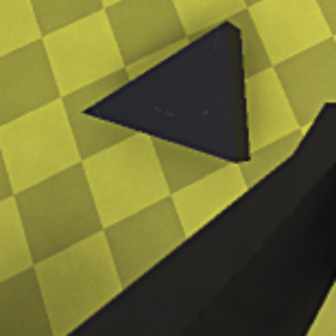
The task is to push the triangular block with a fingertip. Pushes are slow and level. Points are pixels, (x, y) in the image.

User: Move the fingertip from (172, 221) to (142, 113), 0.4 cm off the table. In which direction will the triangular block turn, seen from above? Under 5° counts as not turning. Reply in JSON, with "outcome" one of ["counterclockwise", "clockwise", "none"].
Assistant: {"outcome": "clockwise"}
